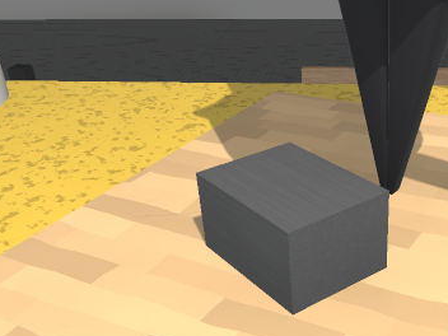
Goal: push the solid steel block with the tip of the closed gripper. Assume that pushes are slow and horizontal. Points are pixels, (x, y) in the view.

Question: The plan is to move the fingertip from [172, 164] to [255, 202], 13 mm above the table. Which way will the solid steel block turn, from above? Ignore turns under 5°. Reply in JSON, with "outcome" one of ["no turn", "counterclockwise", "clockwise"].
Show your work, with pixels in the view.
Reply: In the view, it goes mostly right.
The center of mass is at [291, 220].
The push's line passes through the center of mass.
Pushing right, through the center of mass, slides it with almost no turn.
Answer: {"outcome": "no turn"}
